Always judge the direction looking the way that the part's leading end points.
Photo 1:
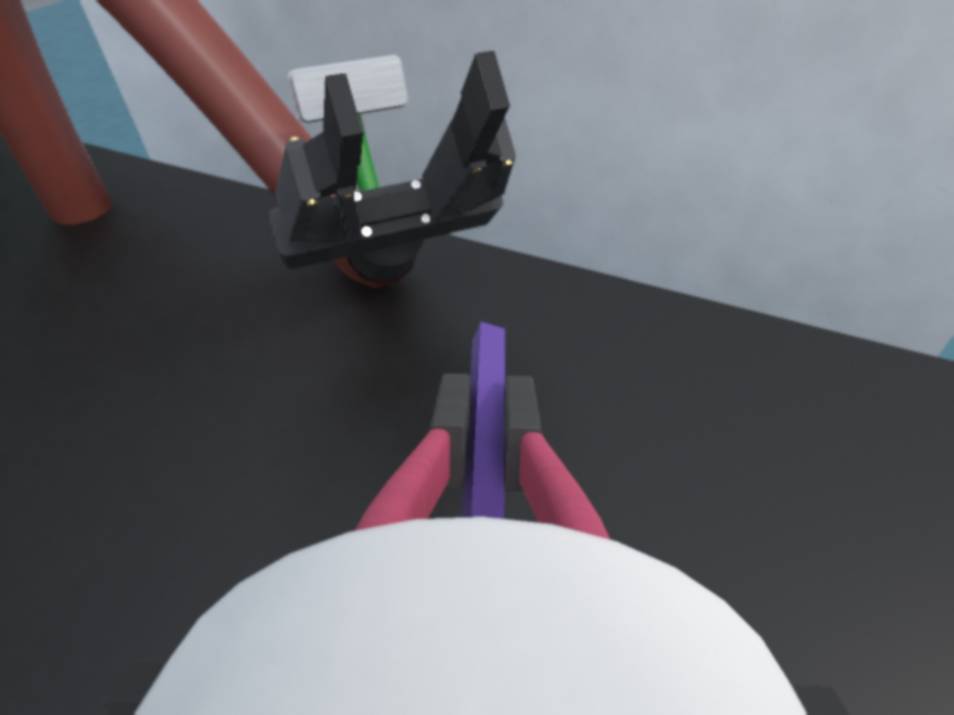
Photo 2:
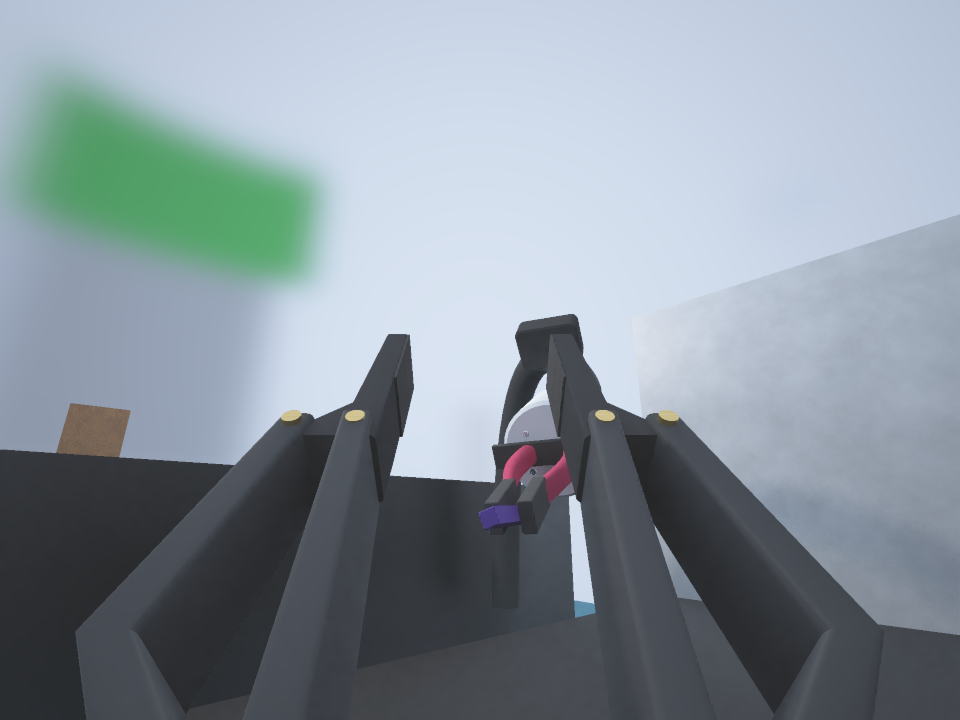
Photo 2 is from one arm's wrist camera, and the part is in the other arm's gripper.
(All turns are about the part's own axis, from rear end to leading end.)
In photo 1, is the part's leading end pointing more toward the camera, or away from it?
away
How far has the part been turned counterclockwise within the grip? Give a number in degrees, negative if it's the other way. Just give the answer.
-19
